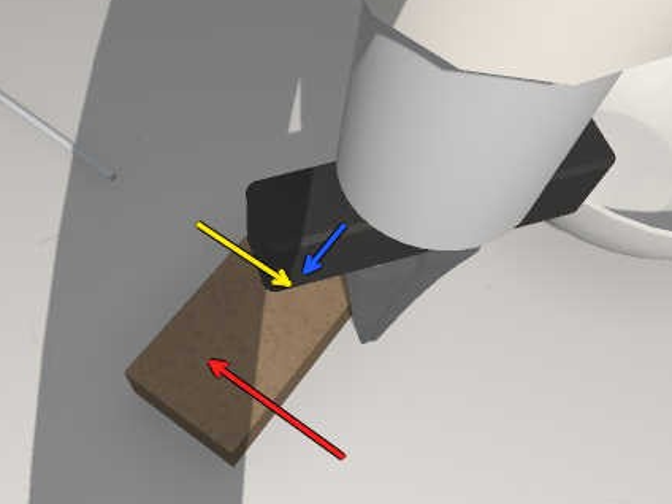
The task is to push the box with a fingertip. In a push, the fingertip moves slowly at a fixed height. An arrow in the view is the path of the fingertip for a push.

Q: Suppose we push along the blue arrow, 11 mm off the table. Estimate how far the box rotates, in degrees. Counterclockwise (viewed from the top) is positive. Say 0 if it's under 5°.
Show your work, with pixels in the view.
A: The push goes from [343, 225] to [305, 271].
In the view, it goes mostly down.
The center of mass is at [257, 327].
The push's line passes through the center of mass.
Pushing down, through the center of mass, slides it with almost no turn.
Answer: 0
